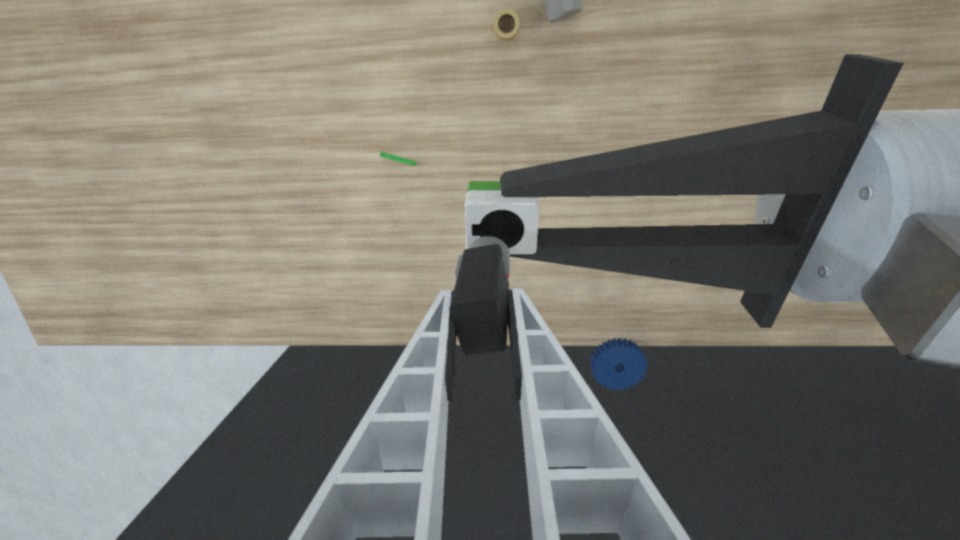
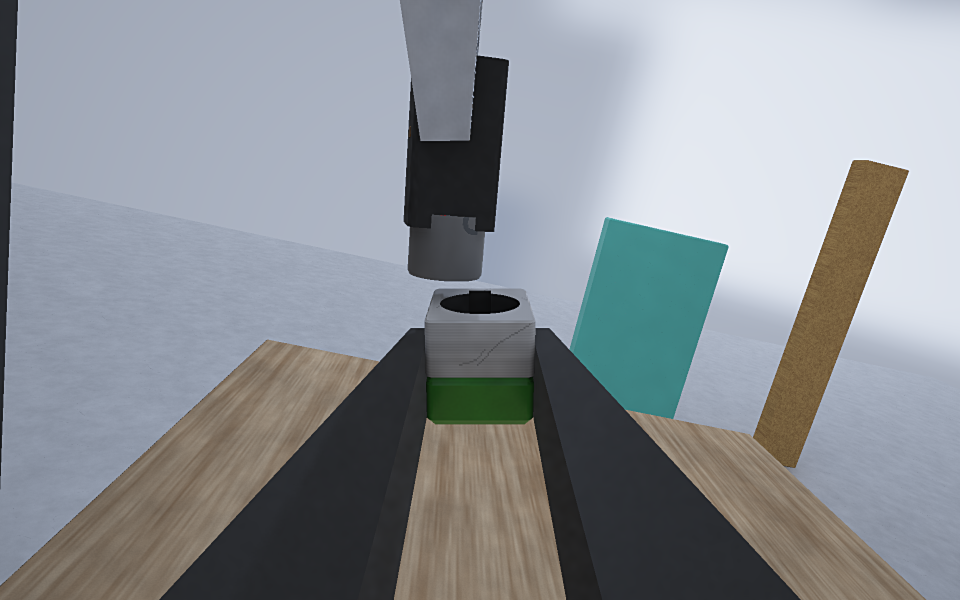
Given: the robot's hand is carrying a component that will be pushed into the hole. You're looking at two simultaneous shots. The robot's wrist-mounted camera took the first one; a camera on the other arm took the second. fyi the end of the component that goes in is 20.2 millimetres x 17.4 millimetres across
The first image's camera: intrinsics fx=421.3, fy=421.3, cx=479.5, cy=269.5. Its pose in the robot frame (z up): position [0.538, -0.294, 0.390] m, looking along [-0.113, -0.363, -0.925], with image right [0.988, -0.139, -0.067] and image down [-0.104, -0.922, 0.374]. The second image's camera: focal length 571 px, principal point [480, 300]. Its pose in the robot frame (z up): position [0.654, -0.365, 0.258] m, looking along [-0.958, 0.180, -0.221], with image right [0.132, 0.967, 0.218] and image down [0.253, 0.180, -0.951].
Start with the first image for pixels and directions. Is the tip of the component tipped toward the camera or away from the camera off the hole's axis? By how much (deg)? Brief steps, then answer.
If it were straight, the component would be seen about 33° from end-on
It's seen about 28° from end-on
Its rear end leans 33 - 28 = 5° toward the camera, so its tip points away from the camera
So: 5° away
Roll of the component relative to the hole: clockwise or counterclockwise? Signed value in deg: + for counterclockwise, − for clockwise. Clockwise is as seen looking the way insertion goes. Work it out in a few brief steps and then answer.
Across its tip, its midline runs from [465, 258] to [512, 251]
Matched to the hole, that would run from [464, 254] to [512, 255]
So it's rolled about 12° counterclockwise
So: 12
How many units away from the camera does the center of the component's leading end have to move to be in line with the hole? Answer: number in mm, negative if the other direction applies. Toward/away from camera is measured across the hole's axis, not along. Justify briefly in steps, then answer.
The first image: tip at [488, 255], hole at [501, 230]
The second image: tip at [444, 274], hole at [479, 302]
Let g be the gap along the axis, d the offset away from the first image's camera, and s the offset to the right in the first image
s ≈ -5.1 mm
In the first image it looks 9.8 mm out along the axis: 0.49 g + 0.87 d + 0.03 s = 9.8
In the second image it looks 6.6 mm out along the axis: 0.97 g - 0.26 s = 6.6
Solving: g = 5.4 mm, d = 8.4 mm
So: -8.4
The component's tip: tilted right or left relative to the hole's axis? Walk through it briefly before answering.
Tip at [488, 255]
30 mm back along its center line: [482, 296]
If it were straight, that would be at [486, 302]
The difference has a component of 4.0 px left
At about 2.96 px/mm, that's 4.0 / 2.96 = 1.4 mm
Its rear end leans asin(1.4 / 30) = 3° that way, so its tip points right
So: Right
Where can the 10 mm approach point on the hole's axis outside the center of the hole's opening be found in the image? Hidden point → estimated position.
[501, 243]
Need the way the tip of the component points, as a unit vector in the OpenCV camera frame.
[0.08, -0.50, 0.86]
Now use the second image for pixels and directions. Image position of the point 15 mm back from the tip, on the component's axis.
[448, 210]
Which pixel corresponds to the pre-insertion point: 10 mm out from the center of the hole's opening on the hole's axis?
[479, 259]
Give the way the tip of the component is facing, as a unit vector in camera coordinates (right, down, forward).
[-0.08, 0.97, 0.21]
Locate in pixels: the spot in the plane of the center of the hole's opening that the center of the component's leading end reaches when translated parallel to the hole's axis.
[444, 297]
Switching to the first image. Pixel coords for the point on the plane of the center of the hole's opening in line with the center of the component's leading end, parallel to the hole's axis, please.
[488, 247]
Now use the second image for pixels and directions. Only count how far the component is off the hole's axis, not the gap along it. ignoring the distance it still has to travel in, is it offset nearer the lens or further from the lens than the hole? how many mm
further from the lens, 5.4 mm
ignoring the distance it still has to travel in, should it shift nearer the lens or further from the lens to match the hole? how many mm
nearer the lens, 5.4 mm
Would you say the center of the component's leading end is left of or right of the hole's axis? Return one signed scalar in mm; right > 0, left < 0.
-8.1
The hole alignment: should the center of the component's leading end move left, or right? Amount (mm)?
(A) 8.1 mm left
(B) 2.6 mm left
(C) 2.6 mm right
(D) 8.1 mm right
D
